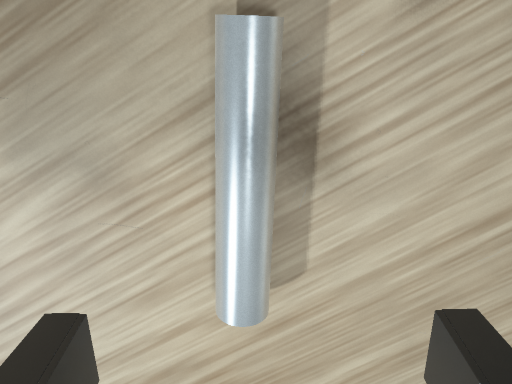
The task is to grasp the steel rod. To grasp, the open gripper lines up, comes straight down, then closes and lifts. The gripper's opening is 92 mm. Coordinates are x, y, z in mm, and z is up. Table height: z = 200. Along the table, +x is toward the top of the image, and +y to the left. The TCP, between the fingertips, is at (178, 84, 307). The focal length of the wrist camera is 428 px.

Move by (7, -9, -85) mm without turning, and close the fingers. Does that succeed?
No

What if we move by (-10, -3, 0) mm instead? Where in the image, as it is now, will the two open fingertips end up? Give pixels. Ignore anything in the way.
(110, 375) and (435, 372)

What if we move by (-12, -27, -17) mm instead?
(202, 339) and (489, 336)

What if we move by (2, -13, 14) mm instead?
(126, 382) and (505, 378)

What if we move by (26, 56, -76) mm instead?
(16, 170) and (236, 167)
